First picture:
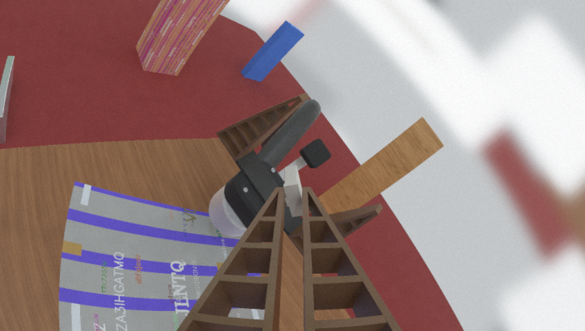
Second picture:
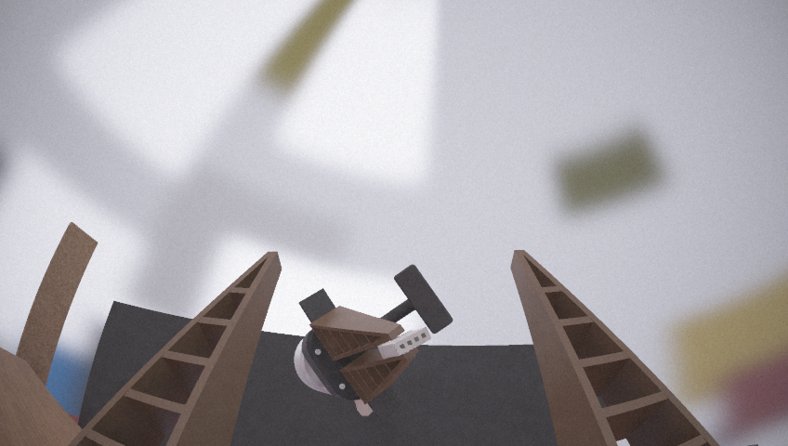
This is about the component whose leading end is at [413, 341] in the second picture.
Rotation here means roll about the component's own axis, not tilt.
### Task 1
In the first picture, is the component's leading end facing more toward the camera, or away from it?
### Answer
Away

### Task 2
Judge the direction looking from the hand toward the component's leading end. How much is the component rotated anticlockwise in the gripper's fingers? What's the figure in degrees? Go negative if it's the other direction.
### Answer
10.1

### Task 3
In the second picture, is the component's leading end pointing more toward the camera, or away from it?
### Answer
Toward

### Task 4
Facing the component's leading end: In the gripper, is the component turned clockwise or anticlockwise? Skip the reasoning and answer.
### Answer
Clockwise
